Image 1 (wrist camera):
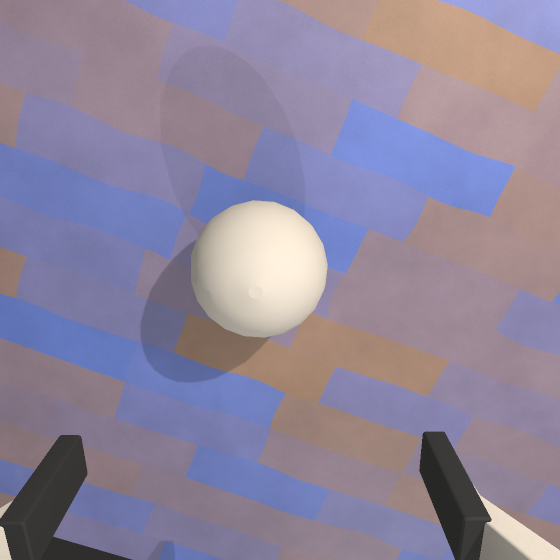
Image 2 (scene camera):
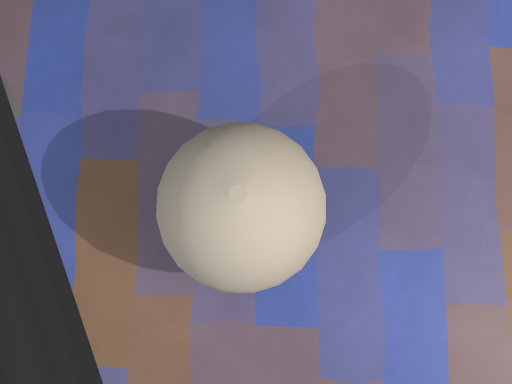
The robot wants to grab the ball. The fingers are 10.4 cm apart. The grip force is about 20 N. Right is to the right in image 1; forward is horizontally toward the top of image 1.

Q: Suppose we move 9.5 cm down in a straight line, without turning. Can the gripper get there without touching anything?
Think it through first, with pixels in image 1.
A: Path of the gripper's tip: [252, 453] to [263, 327]
Height above the table: 15.7 cm to 6.1 cm
Nothing is in the way.
Answer: Yes.
